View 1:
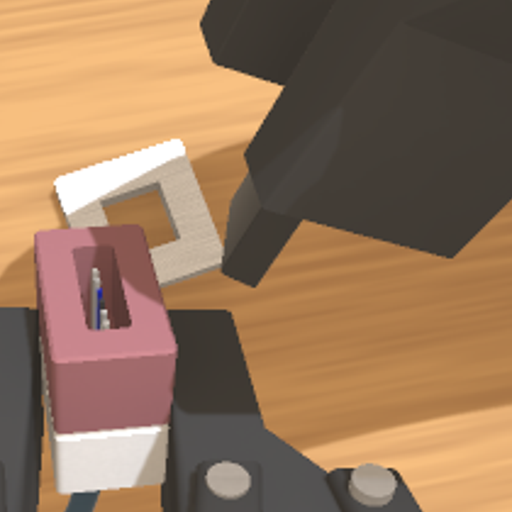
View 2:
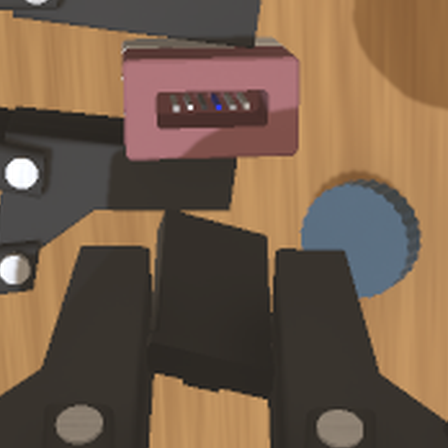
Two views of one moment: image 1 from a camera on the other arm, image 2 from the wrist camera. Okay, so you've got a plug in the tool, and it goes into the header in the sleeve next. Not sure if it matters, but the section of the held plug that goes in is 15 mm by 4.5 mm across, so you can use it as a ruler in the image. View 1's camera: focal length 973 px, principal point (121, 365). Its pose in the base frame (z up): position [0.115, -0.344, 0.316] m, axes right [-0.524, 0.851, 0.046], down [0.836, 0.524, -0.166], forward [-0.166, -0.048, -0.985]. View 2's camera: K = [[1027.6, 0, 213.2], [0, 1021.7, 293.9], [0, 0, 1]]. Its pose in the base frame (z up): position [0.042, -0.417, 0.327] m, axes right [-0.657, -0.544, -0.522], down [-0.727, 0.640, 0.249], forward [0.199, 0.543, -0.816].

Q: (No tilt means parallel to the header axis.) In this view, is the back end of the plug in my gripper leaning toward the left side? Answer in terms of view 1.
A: No
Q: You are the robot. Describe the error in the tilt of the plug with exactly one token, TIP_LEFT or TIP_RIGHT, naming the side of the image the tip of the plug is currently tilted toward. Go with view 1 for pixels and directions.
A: TIP_LEFT
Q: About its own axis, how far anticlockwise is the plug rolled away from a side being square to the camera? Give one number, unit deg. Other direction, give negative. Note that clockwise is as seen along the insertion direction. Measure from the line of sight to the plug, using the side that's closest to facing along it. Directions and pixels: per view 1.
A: 14.7
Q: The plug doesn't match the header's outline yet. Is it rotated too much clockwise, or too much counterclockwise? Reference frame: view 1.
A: It's rotated too much clockwise.
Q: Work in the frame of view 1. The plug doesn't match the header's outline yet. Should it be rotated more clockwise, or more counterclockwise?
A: It should be rotated more counterclockwise.
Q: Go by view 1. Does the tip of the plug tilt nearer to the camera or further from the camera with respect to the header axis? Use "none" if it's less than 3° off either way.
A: none
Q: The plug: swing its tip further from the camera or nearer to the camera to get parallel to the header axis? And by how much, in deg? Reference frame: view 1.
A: nearer, 0.7°
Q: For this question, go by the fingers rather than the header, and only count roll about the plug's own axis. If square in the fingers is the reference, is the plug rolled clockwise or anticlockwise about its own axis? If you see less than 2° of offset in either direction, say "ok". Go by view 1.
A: clockwise
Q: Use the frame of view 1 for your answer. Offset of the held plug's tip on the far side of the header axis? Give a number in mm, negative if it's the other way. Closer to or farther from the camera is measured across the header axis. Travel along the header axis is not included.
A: 3.2
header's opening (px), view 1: (100, 285)
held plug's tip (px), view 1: (241, 243)
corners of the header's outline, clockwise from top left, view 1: (71, 247), (112, 244), (132, 327), (87, 331)
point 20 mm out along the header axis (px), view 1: (102, 135)
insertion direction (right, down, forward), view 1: [-0.02, 0.72, 0.69]
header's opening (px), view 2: (212, 109)
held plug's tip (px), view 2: (212, 232)
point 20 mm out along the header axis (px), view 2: (227, 140)
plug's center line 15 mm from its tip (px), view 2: (211, 304)
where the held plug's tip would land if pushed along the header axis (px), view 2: (209, 221)
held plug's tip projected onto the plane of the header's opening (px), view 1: (237, 278)
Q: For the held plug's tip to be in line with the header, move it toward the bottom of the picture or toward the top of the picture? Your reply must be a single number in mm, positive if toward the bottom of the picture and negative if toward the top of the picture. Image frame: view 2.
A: -16.4
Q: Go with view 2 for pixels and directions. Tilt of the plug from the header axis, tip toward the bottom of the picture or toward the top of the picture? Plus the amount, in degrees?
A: up, 20.8°
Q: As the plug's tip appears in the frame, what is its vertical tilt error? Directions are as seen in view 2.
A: Tip tilted up
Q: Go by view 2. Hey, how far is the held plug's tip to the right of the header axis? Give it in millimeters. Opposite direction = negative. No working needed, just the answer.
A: -0.5
